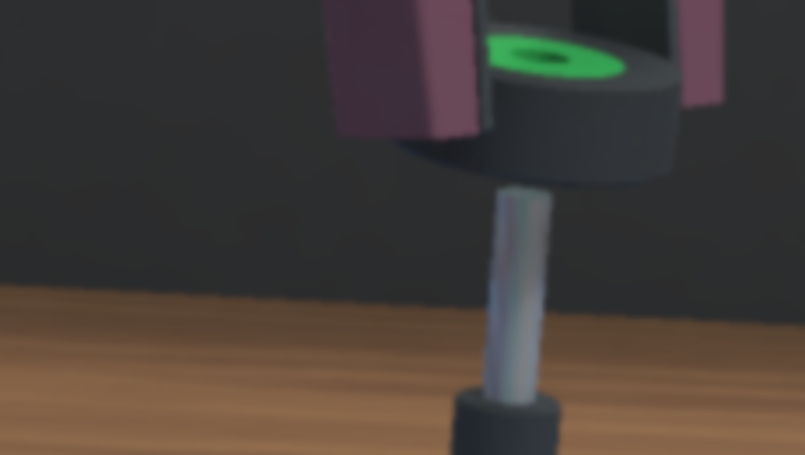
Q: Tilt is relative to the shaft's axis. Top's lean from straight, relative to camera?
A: 2.2° toward the camera.
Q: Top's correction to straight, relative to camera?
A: 2.2° away from the camera.
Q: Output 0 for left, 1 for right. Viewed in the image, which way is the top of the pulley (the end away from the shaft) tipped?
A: 1
